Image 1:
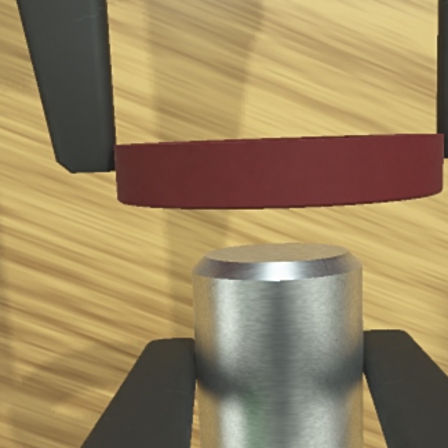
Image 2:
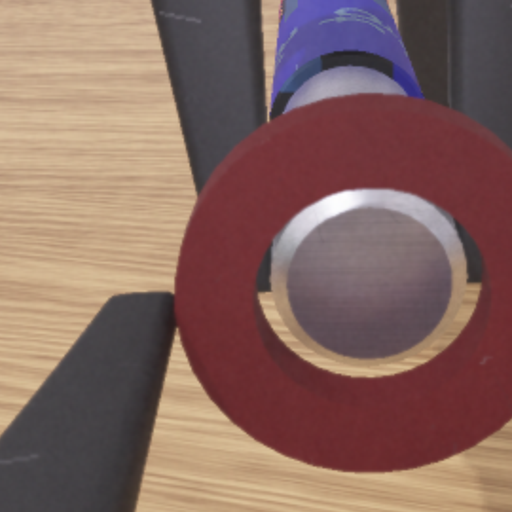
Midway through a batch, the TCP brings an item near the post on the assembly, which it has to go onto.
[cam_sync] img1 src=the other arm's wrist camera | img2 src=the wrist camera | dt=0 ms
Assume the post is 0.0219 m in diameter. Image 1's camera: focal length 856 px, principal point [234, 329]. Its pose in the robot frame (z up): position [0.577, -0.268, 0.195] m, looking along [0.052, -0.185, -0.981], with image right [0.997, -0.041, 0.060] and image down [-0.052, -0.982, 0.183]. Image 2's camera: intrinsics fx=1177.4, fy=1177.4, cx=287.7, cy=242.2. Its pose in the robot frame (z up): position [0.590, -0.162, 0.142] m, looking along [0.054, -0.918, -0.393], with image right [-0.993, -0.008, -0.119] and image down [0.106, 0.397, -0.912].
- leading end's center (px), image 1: [278, 194]
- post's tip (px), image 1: [275, 252]
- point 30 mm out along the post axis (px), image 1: [268, 3]
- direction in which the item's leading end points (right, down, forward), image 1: [0.03, 0.97, 0.23]
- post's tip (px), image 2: [369, 285]
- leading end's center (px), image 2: [368, 276]
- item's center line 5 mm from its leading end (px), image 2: [371, 295]
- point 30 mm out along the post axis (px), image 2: [387, 423]
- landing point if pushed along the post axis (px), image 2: [365, 249]
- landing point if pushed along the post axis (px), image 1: [280, 256]
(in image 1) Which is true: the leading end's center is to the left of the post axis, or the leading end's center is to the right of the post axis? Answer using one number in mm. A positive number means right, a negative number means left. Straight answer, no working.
1
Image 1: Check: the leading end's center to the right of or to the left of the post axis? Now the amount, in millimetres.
right, 1 mm
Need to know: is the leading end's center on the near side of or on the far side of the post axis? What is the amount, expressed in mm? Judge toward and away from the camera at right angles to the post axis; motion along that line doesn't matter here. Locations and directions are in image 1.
near side, 4 mm
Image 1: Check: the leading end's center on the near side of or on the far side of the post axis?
near side
